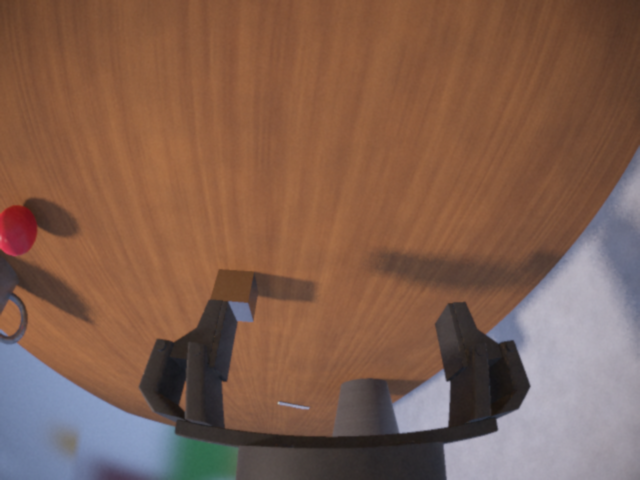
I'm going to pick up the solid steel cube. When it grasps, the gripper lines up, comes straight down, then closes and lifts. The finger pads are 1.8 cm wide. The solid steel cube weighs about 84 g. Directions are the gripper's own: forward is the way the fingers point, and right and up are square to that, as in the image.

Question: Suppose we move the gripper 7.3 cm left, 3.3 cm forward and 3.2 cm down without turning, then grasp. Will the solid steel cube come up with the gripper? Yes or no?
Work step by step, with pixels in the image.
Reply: Open fingertips: (149, 284) and (285, 292)
Their height above the table: 1.1 cm
Way in: clear.
The fingers overlap it by 1.2 cm from their tips.
Width at the pads: 2.2 cm
Once gripped, the pads press on it head-on.
Weight: about 84 g
Center of mass: (235, 295), 0.6 cm horizontally from the middle of where it's gripped
The pads can hold that.
Answer: Yes
